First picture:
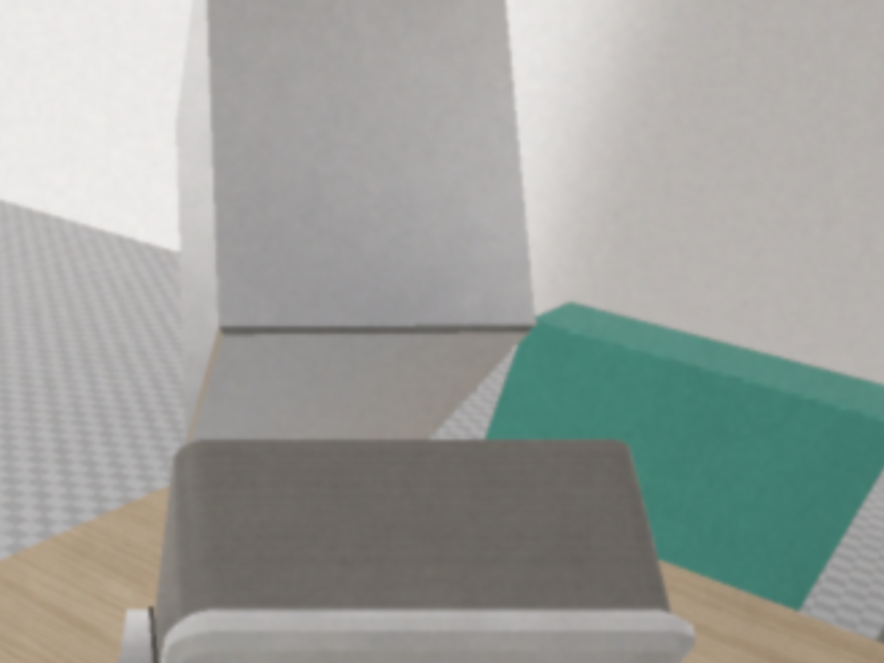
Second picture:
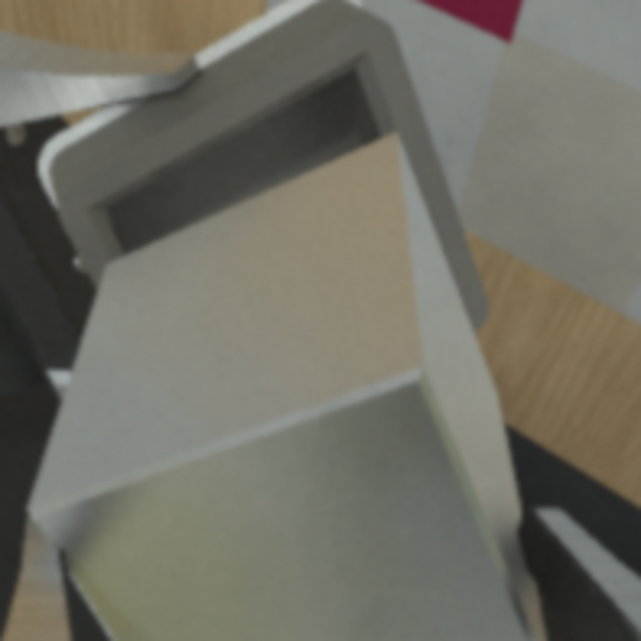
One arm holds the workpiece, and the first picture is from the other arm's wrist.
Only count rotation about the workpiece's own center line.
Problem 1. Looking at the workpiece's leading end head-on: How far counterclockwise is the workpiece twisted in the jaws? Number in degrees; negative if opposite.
-31

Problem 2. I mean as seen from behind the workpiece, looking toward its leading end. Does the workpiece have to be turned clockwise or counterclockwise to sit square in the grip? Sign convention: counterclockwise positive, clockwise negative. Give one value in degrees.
-31

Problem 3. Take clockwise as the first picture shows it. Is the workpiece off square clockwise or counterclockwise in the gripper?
Clockwise
